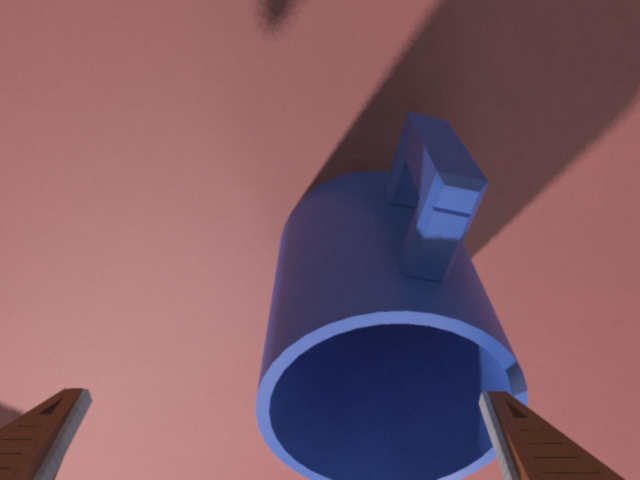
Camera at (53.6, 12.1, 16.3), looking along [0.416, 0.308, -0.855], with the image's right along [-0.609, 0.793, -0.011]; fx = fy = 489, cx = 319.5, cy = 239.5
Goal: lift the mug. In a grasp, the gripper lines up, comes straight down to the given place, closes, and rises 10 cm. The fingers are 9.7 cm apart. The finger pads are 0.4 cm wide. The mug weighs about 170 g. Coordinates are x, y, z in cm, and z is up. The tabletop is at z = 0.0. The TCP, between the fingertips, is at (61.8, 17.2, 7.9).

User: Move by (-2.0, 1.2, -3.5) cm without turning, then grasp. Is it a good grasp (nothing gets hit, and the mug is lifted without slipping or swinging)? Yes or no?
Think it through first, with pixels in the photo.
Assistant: Open fingertips: (202, 283) and (524, 285)
Their height above the table: 4.3 cm
Way in: clear.
The fingers overlap it by 3.5 cm from their tips.
Width at the pads: 6.3 cm
Once gripped, the pads press on it about 10° from head-on.
Weight: about 170 g
Center of mass: (380, 292), 1.1 cm horizontally from the middle of where it's gripped
The pads can hold that.
Answer: Yes
